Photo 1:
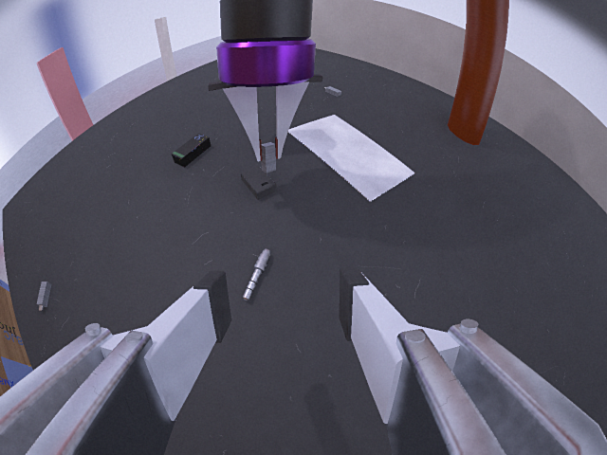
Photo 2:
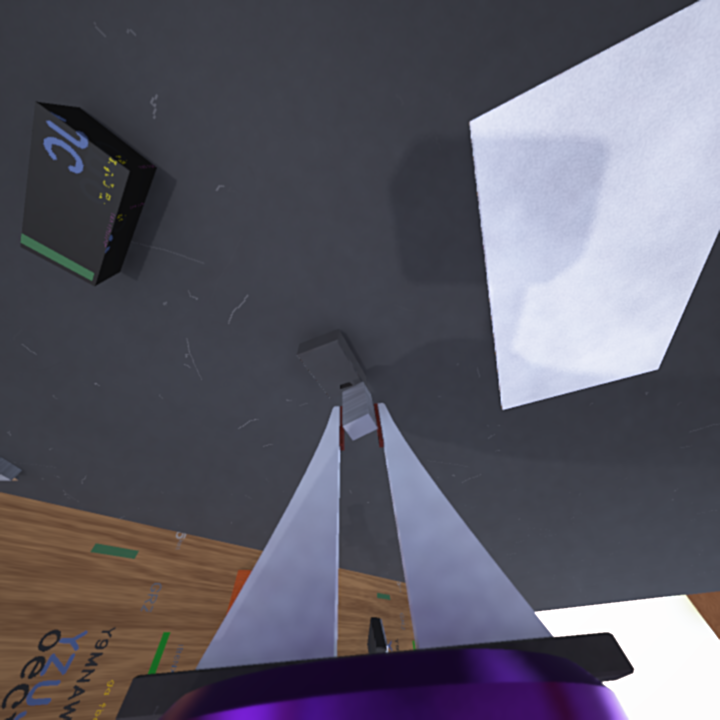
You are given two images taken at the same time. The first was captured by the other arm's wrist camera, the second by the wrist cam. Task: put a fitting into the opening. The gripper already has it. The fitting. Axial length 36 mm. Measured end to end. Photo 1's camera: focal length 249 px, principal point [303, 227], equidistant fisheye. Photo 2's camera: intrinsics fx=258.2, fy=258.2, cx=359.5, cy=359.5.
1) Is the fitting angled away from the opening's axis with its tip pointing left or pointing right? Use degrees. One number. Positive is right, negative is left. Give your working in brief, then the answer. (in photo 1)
Tip at [269, 175]
30 mm back along its center line: [268, 149]
If it were straight, that would be at [268, 154]
The difference has a component of 0.5 px right
At about 0.97 px/mm, that's 0.5 / 0.97 = 0.5 mm
Its back end leans asin(0.5 / 30) = 1° that way, so its tip points left
Answer: -1
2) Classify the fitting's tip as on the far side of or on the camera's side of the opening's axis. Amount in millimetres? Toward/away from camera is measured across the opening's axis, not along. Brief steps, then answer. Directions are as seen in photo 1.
Photo 1: tip at [269, 175], opening at [264, 183]
Photo 2: tip at [356, 387], opening at [345, 385]
Let g be the gap along the axis, d the offset away from photo 1's camera, and s the offset to the right in photo 1
s ≈ 5.8 mm
In photo 1 it looks 8.7 mm out along the axis: 0.71 g + 0.71 d - 0.01 s = 8.7
In photo 2 it looks 1.0 mm out along the axis: 0.72 g - 0.7 d + 0.02 s = 1.0
Solving: g = 6.7 mm, d = 5.6 mm
Answer: 5.6 mm to the far side
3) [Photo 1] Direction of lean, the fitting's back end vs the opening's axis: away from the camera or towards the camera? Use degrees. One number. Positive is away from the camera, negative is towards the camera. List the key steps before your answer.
If it were straight, the fitting would be seen about 47° from end-on
It's seen about 64° from end-on
Its back end leans 64 - 47 = 17° away from the camera, so its tip points towards the camera
Answer: 17
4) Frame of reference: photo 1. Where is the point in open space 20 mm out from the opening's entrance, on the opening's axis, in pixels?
[263, 170]
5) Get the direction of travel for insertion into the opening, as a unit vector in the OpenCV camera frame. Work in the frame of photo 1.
[-0.05, 0.57, 0.82]
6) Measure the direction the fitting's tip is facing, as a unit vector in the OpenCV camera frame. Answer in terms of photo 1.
[-0.02, 0.79, 0.61]
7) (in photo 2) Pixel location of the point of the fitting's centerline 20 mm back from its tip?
[358, 407]
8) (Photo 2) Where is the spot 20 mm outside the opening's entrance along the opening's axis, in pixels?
[344, 412]
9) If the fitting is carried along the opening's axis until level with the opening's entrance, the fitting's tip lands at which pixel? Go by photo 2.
[355, 379]
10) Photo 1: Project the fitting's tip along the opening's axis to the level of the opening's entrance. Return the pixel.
[269, 179]
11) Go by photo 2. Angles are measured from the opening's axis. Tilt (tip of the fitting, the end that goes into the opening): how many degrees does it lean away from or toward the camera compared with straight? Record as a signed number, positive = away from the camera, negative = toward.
17°
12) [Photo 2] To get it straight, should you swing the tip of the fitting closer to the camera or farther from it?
closer
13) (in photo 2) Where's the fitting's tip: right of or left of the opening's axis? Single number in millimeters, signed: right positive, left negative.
6.2
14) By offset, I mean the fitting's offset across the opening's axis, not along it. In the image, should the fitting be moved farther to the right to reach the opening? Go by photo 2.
No
